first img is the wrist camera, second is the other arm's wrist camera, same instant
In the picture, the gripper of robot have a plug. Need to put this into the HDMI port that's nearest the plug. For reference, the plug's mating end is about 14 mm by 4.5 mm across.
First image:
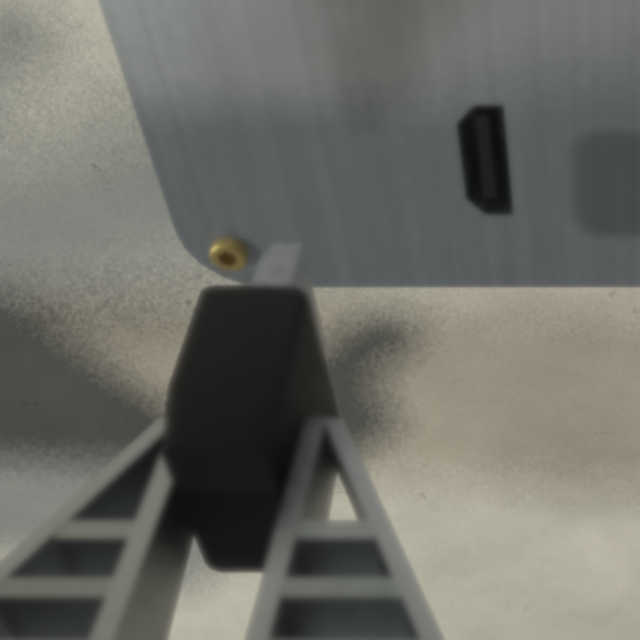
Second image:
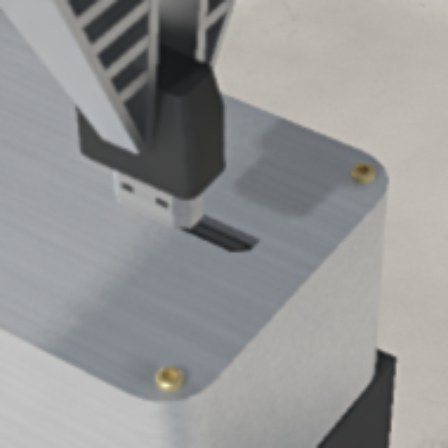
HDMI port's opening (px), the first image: (485, 162)
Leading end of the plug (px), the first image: (292, 295)
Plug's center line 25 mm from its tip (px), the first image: (239, 495)
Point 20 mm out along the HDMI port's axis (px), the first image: (468, 288)
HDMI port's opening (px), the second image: (214, 231)
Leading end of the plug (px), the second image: (154, 208)
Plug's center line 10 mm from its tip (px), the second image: (152, 156)
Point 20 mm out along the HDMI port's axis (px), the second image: (212, 135)
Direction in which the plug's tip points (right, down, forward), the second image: [0.03, 0.70, 0.71]
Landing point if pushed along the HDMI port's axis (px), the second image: (159, 300)
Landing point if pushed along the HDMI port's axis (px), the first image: (325, 175)
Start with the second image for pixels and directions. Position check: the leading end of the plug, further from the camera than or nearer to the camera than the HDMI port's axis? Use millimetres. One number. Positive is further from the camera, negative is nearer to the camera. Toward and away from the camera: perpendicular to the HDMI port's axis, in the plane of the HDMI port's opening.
-15
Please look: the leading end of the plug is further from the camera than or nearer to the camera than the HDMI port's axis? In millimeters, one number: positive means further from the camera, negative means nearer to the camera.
-15
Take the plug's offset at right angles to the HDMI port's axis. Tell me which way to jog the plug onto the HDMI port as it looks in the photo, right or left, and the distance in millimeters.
Right, 9 millimeters
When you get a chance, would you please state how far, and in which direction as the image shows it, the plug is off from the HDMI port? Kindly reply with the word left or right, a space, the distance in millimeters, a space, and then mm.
left 9 mm
